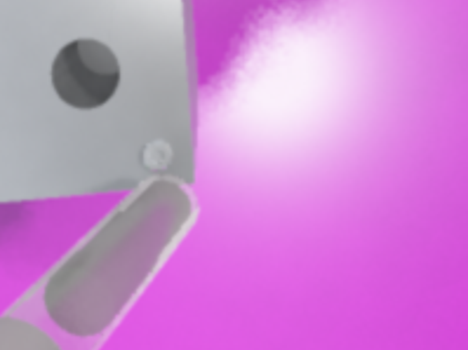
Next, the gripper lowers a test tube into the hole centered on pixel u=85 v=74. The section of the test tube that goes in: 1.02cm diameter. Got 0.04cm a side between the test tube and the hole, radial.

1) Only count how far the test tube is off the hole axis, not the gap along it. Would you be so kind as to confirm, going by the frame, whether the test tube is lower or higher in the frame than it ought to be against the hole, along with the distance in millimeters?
Lower, 17.0 mm

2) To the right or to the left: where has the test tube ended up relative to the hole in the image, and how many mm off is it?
To the right, 14.6 mm

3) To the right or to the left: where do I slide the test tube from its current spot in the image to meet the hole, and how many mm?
To the left, 14.6 mm

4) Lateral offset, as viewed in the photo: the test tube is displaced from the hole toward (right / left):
Right

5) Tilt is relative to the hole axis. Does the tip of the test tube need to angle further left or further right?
Further left
